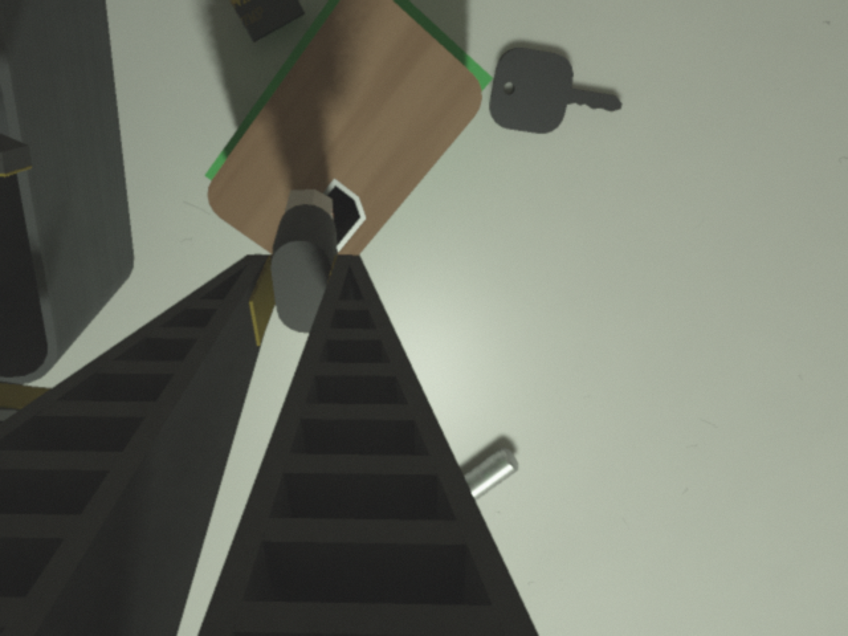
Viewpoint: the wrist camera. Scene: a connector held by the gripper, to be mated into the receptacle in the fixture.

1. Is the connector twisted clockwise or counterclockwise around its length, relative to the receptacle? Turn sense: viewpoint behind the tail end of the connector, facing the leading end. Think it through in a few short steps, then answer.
Across its leading end, its midline runs from (294, 223) to (333, 221)
Matched to the receptacle, that would run from (297, 210) to (329, 233)
So it's rolled about 41° counterclockwise
=> counterclockwise
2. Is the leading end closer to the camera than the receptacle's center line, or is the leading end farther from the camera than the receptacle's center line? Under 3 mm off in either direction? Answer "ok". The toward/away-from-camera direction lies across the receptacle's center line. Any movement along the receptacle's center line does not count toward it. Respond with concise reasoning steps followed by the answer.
Leading end at (313, 222), receptacle at (331, 222)
Gap along the axis ≈ 7.1 mm
Pushed straight in, it lands at (316, 213)
Its miss has a component of 5.8 px closer to the camera
Scale that way ≈ 3.87 px/mm
Offset = 5.8 / 3.87 = 1.5 mm
=> ok
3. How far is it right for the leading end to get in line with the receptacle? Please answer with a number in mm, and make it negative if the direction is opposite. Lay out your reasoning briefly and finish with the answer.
Leading end at (313, 222), receptacle at (331, 222)
Gap along the axis ≈ 7.1 mm
Pushed straight in, it lands at (316, 213)
Its miss has a component of 16.4 px left
Scale that way ≈ 4.11 px/mm
Offset = 16.4 / 4.11 = 4.0 mm
=> +4.0
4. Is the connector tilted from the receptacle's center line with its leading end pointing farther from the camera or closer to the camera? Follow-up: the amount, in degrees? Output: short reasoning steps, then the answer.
If it were straight, the connector would be seen about 18° from end-on
It's seen about 21° from end-on
Its tail end leans 21 - 18 = 3° farther from the camera, so its leading end points closer to the camera
=> closer, 3°
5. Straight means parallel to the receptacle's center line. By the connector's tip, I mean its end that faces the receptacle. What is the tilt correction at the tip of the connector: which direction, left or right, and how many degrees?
Right, 2°
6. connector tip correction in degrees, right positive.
2
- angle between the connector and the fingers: 9°
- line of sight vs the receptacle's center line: 18°
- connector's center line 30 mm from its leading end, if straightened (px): (302, 269)
